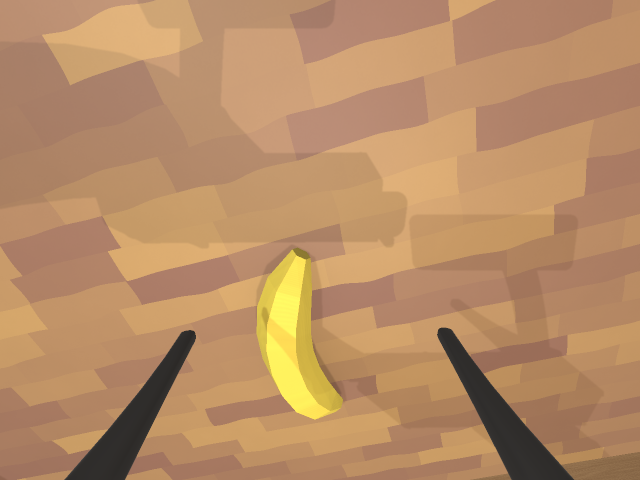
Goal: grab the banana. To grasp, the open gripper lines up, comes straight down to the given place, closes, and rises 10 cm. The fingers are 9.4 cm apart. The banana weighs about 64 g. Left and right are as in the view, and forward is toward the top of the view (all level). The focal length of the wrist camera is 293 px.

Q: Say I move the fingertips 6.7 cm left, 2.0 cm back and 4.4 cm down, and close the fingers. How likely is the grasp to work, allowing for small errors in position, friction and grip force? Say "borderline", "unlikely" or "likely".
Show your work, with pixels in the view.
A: Open fingertips: (109, 307) and (281, 306)
Their height above the table: 1.8 cm
Way in: a finger hits the banana at (282, 318).
Answer: unlikely

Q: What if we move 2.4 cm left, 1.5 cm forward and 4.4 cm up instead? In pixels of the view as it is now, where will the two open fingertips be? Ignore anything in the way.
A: (6, 420) and (418, 414)

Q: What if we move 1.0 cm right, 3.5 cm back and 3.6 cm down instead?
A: (250, 338) and (421, 336)

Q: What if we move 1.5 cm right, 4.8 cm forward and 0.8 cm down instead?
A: (224, 210) and (495, 209)

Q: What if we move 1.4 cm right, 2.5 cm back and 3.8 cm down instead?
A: (256, 322) and (429, 320)
